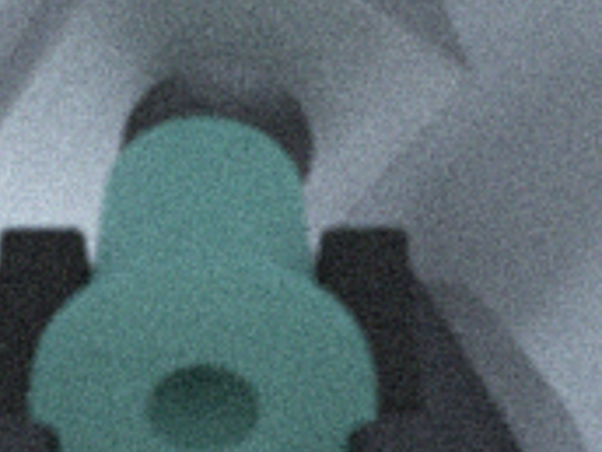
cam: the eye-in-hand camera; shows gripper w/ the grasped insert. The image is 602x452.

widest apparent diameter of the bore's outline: 194 px
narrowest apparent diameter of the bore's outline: 170 px
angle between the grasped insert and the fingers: 27°
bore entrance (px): (216, 153)
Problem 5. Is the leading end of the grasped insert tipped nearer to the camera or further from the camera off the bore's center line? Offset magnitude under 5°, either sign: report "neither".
neither
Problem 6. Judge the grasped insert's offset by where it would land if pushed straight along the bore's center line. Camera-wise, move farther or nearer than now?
Nearer
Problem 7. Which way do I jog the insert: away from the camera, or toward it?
toward
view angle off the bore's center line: 29°
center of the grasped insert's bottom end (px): (202, 208)
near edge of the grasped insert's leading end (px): (201, 117)
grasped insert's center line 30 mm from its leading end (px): (202, 408)
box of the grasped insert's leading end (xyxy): [102, 117, 304, 290]
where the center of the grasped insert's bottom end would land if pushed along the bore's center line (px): (202, 163)
